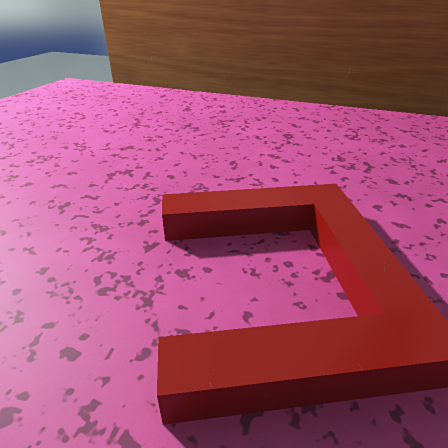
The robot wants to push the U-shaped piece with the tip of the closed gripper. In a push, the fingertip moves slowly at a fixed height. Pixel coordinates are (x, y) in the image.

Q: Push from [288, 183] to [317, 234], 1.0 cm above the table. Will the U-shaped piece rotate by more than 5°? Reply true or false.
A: true
